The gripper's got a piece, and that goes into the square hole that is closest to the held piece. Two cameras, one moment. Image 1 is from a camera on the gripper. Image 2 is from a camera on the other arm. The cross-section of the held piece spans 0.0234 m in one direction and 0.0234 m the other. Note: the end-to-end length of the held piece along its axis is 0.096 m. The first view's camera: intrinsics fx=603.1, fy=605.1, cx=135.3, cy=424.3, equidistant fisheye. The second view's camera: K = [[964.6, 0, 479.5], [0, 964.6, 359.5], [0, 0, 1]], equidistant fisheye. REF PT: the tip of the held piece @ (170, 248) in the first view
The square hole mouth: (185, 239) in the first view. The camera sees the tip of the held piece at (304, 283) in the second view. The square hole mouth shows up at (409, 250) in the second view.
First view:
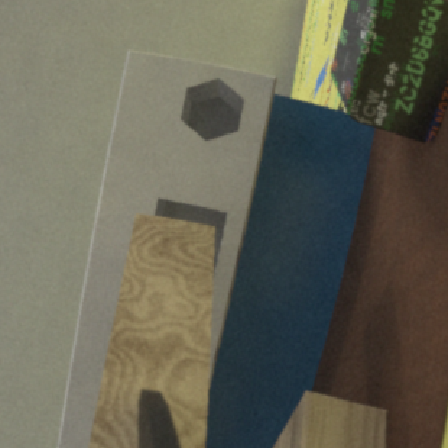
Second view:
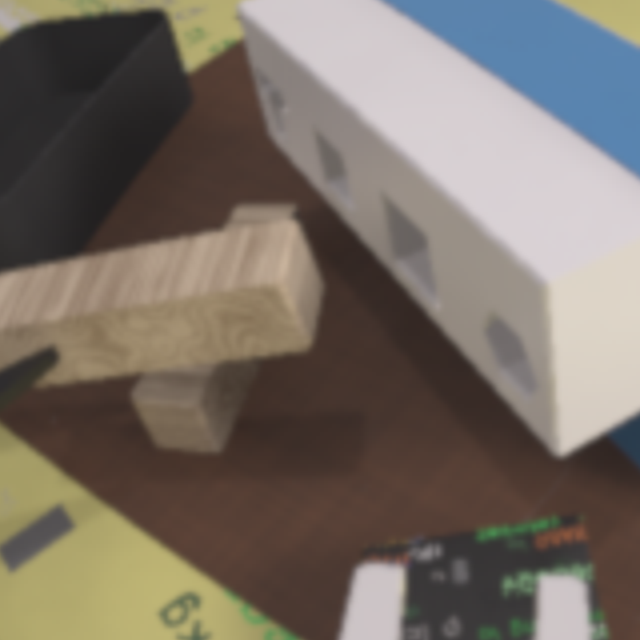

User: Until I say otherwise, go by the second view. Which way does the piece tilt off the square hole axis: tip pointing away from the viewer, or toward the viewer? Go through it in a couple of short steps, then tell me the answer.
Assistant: If it were straight, the piece would be seen about 80° from end-on
It's seen about 109° from end-on
Its rear end leans 109 - 80 = 29° away from the viewer, so its tip points toward the viewer
Answer: Toward
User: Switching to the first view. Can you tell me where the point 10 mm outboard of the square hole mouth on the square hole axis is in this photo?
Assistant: (184, 240)
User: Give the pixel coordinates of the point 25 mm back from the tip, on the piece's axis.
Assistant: (163, 302)
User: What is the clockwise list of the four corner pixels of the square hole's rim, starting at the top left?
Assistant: (157, 197), (228, 212), (213, 281), (144, 266)
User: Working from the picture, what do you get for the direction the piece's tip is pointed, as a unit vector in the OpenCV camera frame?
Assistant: [0.12, -0.80, 0.59]
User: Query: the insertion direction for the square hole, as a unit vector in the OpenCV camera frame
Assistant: [0.13, -0.34, 0.93]
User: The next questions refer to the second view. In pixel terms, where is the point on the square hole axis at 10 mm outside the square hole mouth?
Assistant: (375, 266)
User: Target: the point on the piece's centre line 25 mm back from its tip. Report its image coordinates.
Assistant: (214, 297)
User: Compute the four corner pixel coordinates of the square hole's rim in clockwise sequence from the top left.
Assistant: (379, 189), (426, 236), (440, 311), (395, 262)
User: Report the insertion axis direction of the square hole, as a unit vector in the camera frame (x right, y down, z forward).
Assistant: [0.85, -0.44, 0.30]
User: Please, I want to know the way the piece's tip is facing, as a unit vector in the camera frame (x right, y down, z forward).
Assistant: [0.98, -0.12, -0.16]
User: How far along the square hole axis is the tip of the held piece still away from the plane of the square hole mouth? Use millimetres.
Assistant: 28.5 mm
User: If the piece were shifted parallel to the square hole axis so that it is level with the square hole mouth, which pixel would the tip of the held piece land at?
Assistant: (404, 237)
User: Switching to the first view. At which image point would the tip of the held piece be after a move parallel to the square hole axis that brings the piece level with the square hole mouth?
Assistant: (176, 244)
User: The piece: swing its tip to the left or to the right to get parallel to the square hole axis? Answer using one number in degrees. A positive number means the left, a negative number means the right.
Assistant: 0
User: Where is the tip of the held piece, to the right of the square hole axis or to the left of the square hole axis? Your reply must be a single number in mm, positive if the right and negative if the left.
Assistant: -3.3
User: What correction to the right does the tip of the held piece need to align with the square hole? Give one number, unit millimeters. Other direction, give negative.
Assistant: 3.3
